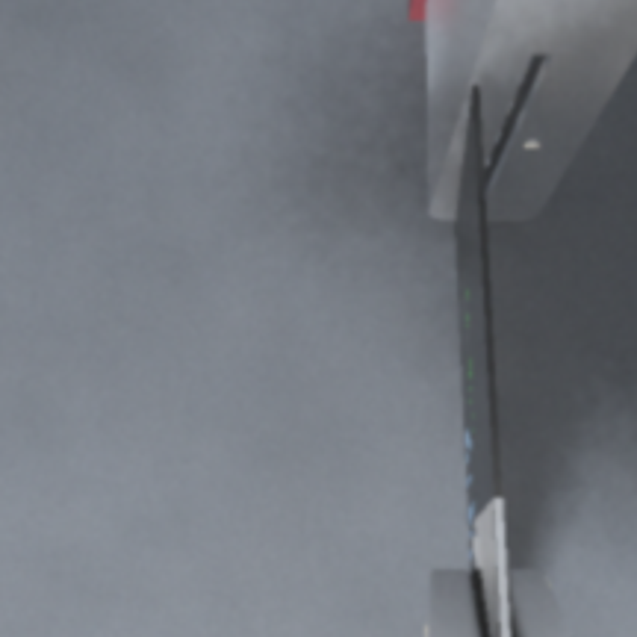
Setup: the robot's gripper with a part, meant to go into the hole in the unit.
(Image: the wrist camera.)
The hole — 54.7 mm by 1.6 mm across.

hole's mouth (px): (504, 142)
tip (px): (464, 165)
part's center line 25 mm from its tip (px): (473, 333)
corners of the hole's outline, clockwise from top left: (533, 59), (546, 59), (482, 202), (473, 202)
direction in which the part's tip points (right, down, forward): [-0.03, -0.96, 0.28]

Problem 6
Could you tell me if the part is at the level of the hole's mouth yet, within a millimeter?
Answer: no
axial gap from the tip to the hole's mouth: 3.7 mm
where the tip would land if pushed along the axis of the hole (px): (464, 141)
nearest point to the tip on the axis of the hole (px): (504, 166)

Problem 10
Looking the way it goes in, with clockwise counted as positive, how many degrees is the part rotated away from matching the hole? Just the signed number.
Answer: -5

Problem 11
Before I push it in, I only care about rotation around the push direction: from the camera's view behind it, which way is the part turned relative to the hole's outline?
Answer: Counterclockwise

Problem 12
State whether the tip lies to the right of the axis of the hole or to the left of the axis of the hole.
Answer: left

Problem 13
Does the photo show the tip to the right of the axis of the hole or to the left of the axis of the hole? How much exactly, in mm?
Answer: 5.8 mm left

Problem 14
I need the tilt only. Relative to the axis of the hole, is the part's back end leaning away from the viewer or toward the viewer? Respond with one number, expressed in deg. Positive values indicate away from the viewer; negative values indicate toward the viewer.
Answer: 0
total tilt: 2 deg
